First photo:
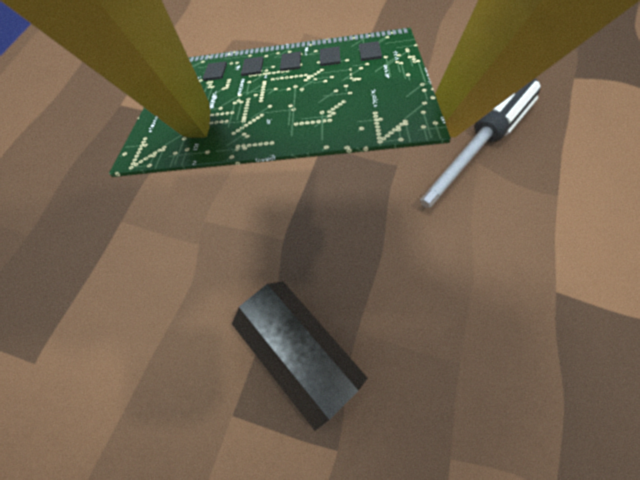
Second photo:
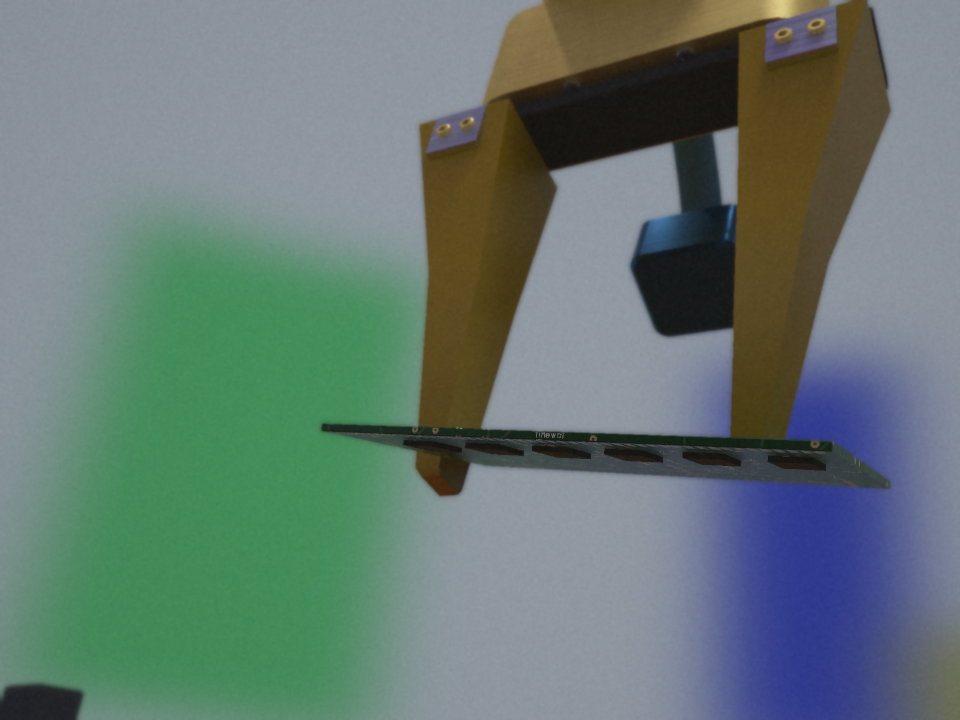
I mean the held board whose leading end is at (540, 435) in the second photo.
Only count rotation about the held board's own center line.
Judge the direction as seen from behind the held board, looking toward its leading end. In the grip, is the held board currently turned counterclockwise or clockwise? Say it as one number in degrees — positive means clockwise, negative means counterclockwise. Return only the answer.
-7
